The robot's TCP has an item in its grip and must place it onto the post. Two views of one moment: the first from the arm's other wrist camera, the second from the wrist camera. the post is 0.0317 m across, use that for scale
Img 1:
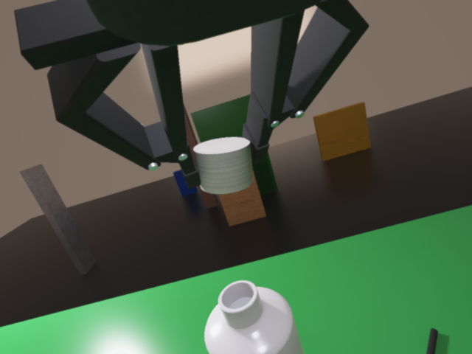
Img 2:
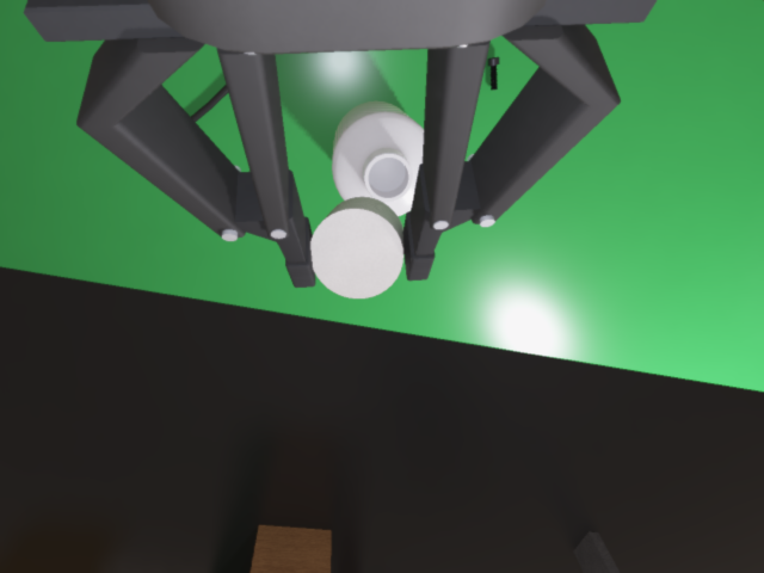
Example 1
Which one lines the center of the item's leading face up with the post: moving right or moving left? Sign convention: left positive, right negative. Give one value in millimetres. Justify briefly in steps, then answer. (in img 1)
Leading end at [226, 182], post at [237, 295]
Gap along the axis ≈ 87.2 mm
Pushed straight on, it lands at [259, 280]
Its miss has a component of 25.5 px right
Scale that way ≈ 1.28 px/mm
Offset = 25.5 / 1.28 = 19.9 mm
Answer: 19.9
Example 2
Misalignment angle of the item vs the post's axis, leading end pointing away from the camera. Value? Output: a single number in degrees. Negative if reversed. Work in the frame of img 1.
6
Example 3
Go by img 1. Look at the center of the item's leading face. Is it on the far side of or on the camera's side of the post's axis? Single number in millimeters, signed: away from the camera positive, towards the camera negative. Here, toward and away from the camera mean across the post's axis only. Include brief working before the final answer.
Img 1: leading end at [226, 182], post at [237, 295]
Img 2: leading end at [363, 237], post at [388, 178]
Let g be the gap along the axis, d the offset away from img 1's camera, and s the offset to the right in img 1
s ≈ 20.0 mm
In img 1 it looks 68.9 mm out along the axis: 0.75 g + 0.66 d - 0.04 s = 68.9
In img 2 it looks 19.6 mm out along the axis: 0.26 g + 0.86 d - 0.43 s = 19.6
Solving: g = 87.3 mm, d = 6.4 mm
Answer: 6.4
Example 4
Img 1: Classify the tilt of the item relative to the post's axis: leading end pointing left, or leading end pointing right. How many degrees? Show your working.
Leading end at [226, 182]
20 mm back along its center line: [223, 154]
If it were straight, that would be at [218, 155]
The difference has a component of 4.7 px right
At about 1.49 px/mm, that's 4.7 / 1.49 = 3.2 mm
Its rear end leans asin(3.2 / 20) = 9° that way, so its leading end points left
Answer: 9° left
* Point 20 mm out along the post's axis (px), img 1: [229, 274]
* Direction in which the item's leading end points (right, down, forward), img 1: [0.12, 0.92, 0.38]
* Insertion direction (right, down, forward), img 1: [0.29, 0.91, 0.30]
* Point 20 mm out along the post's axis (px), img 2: [391, 186]
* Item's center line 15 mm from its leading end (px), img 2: [359, 246]
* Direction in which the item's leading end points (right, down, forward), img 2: [0.08, -0.38, 0.92]
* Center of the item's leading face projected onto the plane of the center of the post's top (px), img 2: [356, 186]
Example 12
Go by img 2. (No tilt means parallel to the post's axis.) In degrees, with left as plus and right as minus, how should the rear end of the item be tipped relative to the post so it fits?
-9°
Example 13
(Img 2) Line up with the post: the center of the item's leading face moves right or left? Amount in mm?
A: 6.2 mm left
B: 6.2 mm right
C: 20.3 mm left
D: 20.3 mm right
D
